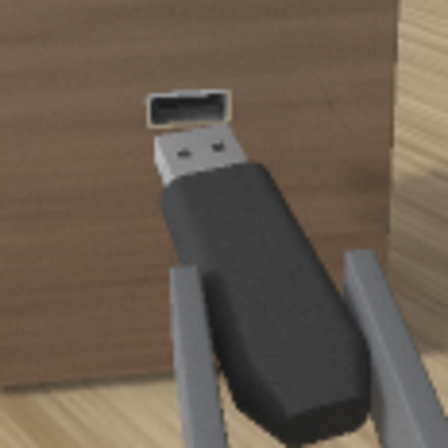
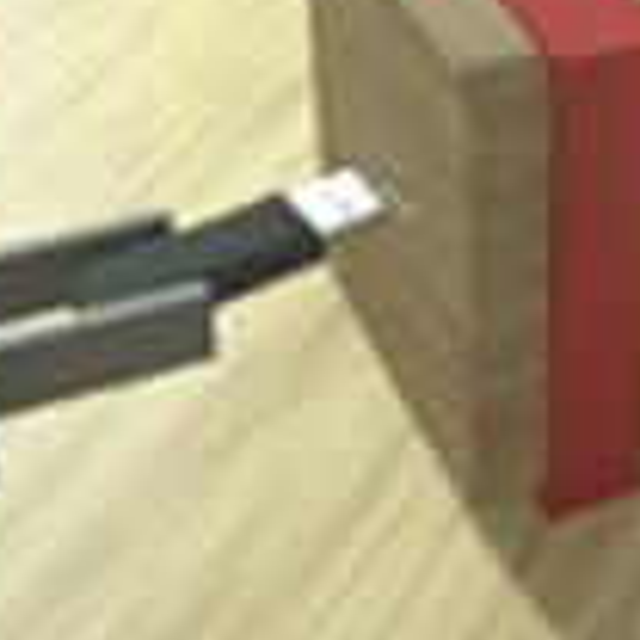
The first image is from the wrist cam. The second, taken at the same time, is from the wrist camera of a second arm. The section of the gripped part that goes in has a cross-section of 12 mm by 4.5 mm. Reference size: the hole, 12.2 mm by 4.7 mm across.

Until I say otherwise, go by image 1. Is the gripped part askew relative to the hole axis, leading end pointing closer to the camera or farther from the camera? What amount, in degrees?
Closer, 4 degrees
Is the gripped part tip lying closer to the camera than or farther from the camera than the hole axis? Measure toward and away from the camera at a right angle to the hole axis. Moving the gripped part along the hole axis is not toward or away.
Farther
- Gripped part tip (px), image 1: (191, 141)
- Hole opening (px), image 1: (189, 108)
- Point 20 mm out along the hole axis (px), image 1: (204, 186)
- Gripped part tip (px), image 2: (367, 199)
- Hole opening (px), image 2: (393, 179)
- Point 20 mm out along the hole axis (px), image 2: (276, 208)
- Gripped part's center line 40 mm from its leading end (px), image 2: (143, 292)
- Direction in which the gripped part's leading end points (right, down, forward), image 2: [0.78, -0.36, 0.51]
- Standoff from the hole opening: 4.5 mm
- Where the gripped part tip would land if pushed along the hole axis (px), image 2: (393, 193)
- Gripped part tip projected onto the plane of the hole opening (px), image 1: (188, 125)
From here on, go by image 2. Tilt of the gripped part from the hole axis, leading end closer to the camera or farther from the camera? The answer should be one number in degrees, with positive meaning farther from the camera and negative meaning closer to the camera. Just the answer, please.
+7
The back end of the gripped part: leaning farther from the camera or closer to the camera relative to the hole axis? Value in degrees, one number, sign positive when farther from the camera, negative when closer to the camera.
-7
